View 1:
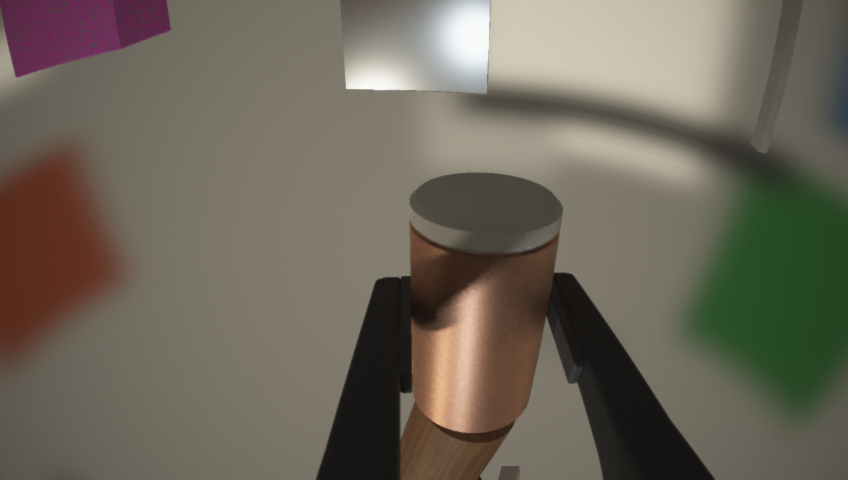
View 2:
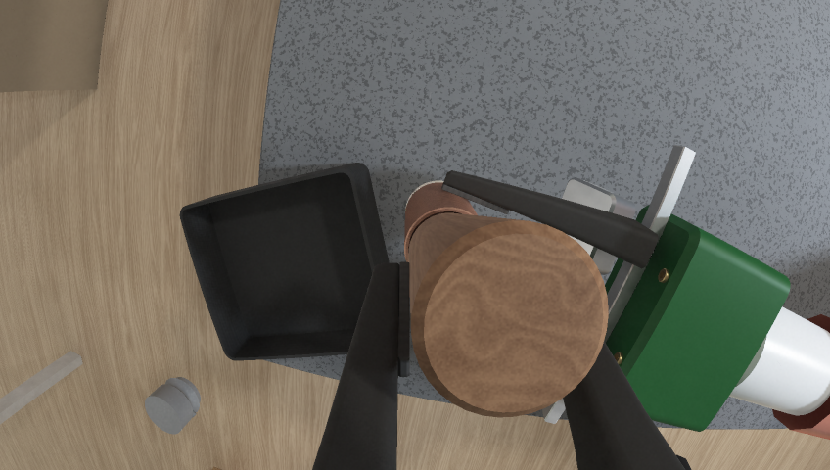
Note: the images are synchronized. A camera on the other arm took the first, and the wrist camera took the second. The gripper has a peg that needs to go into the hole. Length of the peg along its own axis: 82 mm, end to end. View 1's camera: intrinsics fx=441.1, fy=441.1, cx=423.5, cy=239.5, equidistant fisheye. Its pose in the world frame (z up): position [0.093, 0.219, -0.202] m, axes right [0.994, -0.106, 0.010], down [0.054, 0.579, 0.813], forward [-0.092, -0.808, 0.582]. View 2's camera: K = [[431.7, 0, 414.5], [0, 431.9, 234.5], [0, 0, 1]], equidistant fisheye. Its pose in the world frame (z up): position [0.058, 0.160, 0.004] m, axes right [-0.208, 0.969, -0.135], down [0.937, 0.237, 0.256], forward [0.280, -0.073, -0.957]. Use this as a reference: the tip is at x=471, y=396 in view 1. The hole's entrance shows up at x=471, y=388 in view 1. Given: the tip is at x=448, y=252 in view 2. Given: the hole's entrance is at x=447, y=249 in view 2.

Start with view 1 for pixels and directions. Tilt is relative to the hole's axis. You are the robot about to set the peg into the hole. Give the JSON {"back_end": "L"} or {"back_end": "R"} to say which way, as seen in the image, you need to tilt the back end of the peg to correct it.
{"back_end": "R"}
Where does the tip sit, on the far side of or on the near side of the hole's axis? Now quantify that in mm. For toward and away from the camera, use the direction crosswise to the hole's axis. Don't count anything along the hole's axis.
0 mm
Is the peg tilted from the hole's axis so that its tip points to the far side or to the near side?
near side
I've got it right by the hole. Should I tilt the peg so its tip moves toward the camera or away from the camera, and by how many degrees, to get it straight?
Tip away from the camera, 2°
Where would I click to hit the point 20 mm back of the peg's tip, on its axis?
x=447, y=443
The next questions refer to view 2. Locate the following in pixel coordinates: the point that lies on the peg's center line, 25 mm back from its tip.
x=458, y=263
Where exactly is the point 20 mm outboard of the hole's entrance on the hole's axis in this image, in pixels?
x=454, y=275
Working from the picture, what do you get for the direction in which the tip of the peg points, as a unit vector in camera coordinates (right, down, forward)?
[-0.02, -0.06, 1.00]
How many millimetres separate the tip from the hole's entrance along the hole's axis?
3 mm
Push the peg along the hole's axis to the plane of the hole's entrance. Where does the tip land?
x=447, y=249
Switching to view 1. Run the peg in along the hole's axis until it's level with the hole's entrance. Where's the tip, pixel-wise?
x=471, y=389
